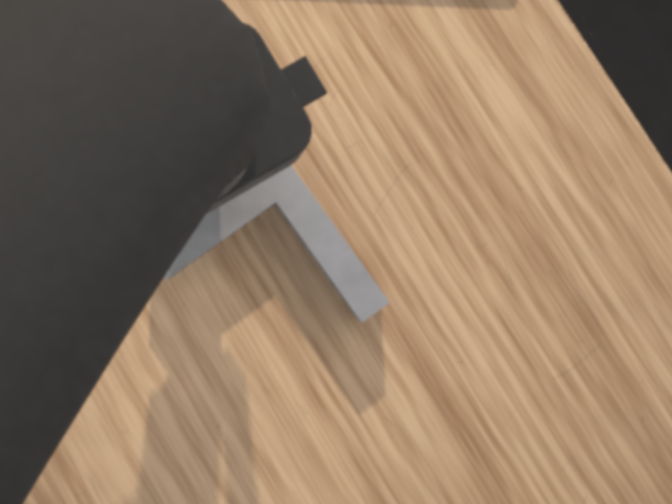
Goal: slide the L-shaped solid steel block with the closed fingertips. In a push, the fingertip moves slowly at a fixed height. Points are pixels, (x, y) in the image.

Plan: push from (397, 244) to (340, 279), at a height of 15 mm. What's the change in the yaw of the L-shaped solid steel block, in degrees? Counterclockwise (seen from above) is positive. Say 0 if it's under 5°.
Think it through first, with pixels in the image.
In the image, it goes mostly left.
The center of mass is at (273, 233).
The push's line passes below the center of mass.
Pushing left, below the center of mass, turns it clockwise.
Answer: -16
